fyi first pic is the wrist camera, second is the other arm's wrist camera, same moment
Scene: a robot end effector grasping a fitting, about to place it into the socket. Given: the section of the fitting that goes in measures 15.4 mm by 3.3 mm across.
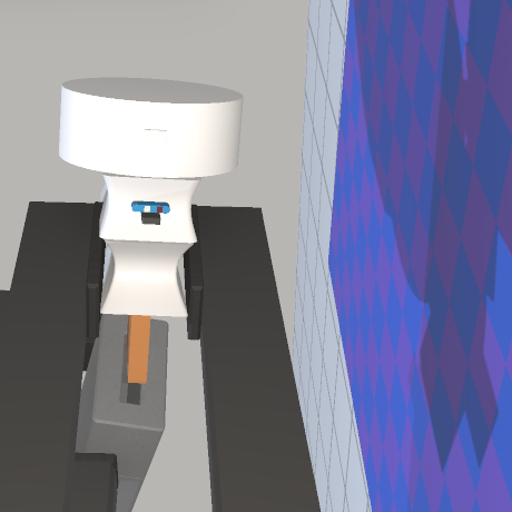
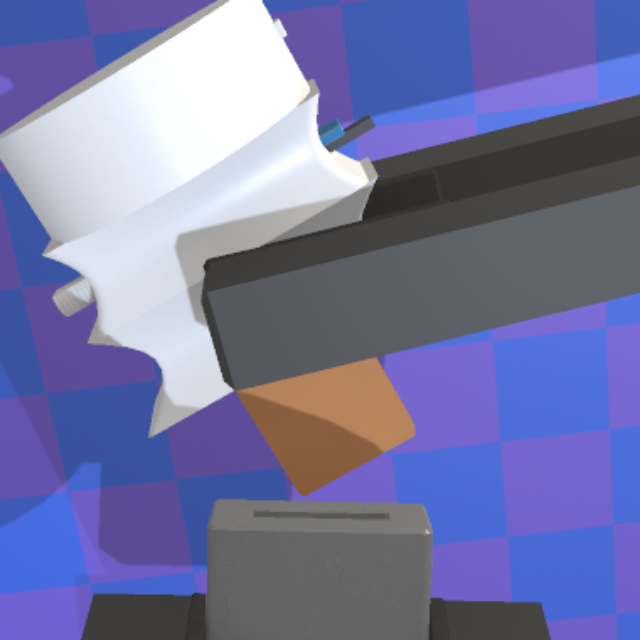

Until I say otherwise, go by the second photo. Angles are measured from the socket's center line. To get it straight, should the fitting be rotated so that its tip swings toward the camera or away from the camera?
Toward the camera

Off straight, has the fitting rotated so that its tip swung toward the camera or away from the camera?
Away from the camera

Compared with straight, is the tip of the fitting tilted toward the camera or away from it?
The tip is tilted 10° away from the camera.

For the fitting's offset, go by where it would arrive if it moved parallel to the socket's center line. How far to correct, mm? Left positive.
4.3 mm

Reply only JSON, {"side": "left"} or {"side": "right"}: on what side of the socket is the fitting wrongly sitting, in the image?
{"side": "right"}

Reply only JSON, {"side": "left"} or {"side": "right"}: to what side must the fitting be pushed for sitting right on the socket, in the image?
{"side": "left"}

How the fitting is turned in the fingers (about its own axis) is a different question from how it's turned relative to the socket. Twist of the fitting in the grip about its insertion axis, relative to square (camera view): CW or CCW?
CCW

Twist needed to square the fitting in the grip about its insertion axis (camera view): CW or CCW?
CW

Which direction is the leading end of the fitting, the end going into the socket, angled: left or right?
right

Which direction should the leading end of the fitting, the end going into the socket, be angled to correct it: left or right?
left
